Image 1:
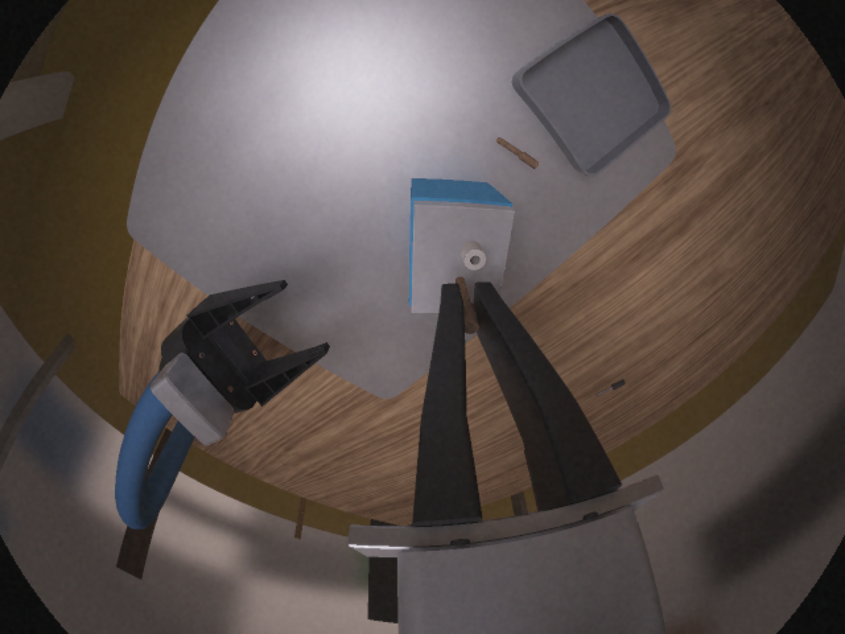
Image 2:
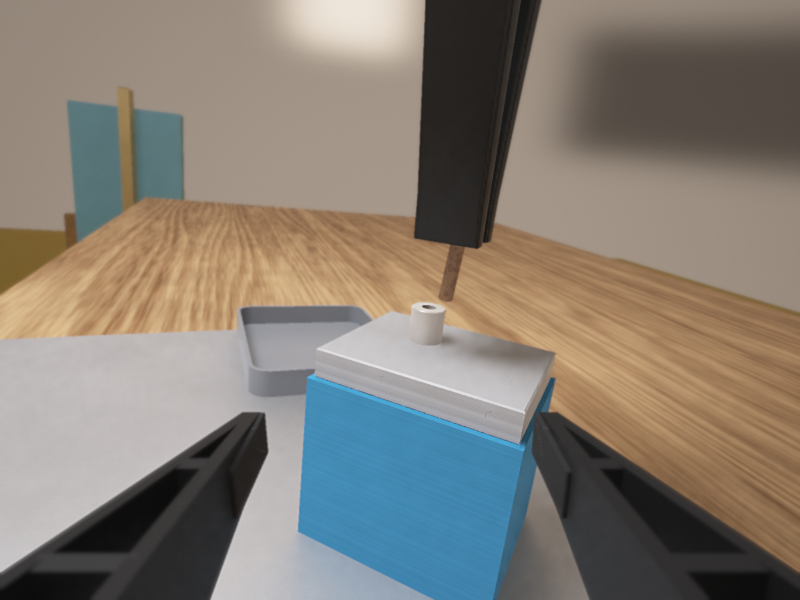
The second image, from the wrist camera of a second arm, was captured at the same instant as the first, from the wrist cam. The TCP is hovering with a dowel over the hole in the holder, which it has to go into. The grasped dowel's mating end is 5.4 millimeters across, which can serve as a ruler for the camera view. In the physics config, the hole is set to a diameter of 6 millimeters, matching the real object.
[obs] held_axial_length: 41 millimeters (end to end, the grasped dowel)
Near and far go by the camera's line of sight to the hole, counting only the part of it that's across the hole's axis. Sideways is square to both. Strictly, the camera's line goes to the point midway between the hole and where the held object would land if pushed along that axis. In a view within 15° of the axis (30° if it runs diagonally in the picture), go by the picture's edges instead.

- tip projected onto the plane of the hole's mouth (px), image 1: (458,273)
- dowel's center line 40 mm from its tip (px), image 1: (471,327)
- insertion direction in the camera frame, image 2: [-0.11, 0.95, 0.28]

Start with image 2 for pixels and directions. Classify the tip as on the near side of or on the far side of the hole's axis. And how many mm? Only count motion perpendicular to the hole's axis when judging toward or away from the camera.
near side, 11.9 mm
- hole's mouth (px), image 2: (429,307)
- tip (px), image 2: (445,300)
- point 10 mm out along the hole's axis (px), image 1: (478,268)

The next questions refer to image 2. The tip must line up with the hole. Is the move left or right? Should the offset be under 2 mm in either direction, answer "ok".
left

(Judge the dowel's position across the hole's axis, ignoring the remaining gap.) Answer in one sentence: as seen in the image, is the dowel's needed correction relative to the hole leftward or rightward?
Its needed correction is leftward.
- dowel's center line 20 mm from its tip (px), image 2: (456,248)
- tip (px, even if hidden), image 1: (459,279)
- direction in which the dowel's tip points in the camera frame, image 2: [-0.19, 0.94, 0.30]
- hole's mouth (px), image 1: (475,260)

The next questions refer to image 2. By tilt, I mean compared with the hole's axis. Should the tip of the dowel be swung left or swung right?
It should be swung right.
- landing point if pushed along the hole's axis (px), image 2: (442,318)

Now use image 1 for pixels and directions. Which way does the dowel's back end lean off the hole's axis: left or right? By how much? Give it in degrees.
left, 1°
